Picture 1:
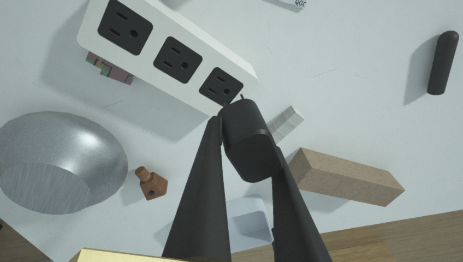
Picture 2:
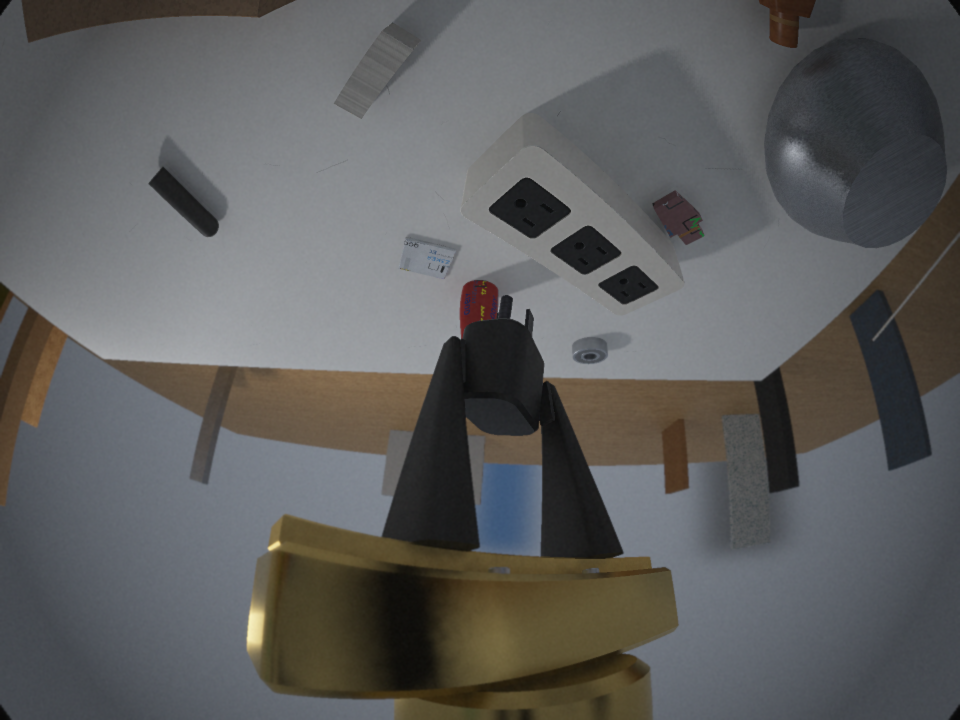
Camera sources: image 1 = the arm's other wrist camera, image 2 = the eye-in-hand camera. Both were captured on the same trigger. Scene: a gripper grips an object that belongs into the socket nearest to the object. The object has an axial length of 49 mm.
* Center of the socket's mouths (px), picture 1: [221, 88]
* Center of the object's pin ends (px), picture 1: [236, 107]
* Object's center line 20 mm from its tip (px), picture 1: [243, 126]
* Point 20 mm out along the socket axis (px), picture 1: [223, 99]
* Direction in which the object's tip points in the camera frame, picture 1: [-0.19, -0.63, 0.75]
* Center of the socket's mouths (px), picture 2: [529, 210]
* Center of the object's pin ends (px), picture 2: [511, 307]
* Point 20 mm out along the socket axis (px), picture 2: [530, 240]
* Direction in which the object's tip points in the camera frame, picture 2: [0.15, -0.86, 0.48]
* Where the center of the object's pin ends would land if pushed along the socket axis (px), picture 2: [514, 224]
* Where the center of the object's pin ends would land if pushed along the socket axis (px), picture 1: [228, 77]
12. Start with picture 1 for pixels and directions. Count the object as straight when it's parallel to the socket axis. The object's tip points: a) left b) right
a
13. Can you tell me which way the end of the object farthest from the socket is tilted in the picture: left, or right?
Right
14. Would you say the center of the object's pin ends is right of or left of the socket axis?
Right
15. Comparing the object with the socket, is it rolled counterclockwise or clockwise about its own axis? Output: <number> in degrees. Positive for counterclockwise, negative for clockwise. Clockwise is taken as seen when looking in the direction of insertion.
-30
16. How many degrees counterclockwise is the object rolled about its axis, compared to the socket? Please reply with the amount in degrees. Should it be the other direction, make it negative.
-30
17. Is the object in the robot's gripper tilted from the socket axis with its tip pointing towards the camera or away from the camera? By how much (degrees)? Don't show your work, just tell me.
4° towards
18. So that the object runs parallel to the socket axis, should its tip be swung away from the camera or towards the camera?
Away
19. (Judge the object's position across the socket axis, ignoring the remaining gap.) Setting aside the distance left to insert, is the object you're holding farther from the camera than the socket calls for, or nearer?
Nearer
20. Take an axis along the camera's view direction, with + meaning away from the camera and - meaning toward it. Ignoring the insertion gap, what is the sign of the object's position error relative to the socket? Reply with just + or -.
-
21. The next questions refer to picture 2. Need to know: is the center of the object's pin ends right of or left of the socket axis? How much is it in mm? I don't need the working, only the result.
7.5 mm left
